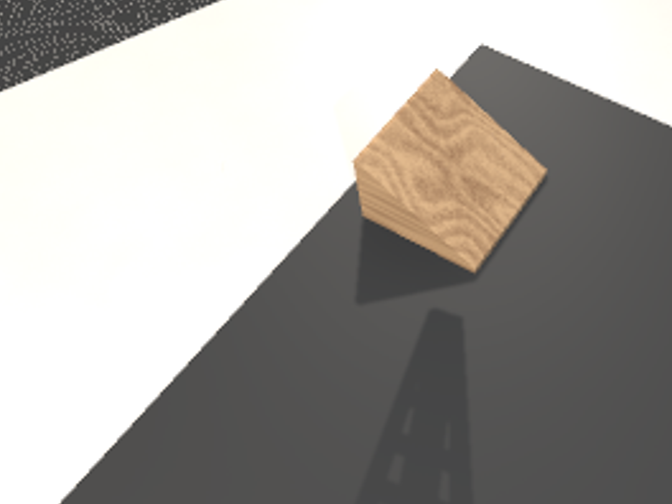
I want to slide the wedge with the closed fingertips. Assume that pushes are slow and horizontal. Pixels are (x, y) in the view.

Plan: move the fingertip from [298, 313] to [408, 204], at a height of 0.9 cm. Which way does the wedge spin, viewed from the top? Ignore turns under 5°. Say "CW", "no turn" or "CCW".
no turn
